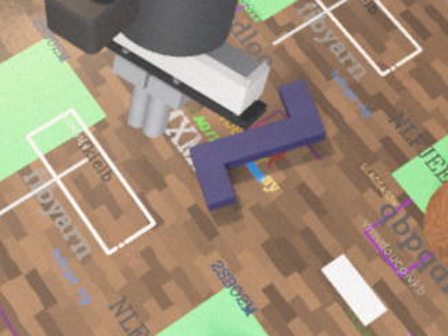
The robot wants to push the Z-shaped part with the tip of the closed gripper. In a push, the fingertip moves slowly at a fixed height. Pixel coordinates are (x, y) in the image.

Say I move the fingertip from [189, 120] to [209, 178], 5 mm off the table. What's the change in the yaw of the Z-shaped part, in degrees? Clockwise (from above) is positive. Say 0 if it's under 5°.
-29
